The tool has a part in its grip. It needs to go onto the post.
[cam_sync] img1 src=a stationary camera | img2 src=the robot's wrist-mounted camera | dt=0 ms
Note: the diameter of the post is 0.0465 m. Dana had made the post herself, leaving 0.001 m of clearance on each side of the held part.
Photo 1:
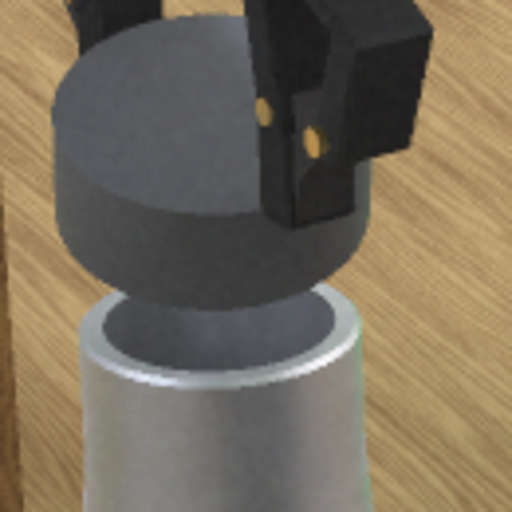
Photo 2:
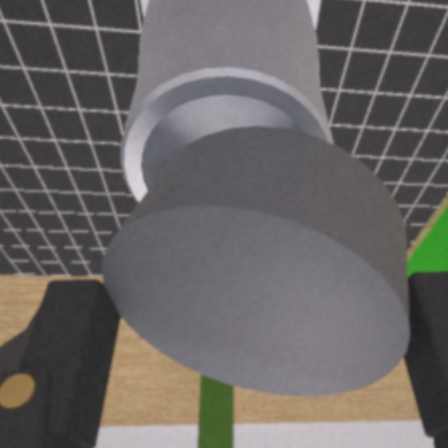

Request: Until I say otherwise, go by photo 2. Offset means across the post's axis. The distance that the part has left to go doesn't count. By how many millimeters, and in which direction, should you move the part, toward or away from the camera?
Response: 4.2 mm toward the camera
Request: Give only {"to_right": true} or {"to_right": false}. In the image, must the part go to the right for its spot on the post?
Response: {"to_right": false}
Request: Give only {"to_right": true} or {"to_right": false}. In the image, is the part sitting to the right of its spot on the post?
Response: {"to_right": true}
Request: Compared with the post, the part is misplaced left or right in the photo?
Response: Right
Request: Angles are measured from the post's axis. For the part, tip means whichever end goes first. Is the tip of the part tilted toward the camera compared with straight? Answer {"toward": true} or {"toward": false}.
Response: {"toward": false}
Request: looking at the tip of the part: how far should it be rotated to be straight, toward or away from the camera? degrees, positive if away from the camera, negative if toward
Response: -6°
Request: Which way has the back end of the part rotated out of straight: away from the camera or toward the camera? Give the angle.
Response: Toward the camera, 6°
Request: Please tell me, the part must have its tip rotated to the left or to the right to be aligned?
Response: To the left.
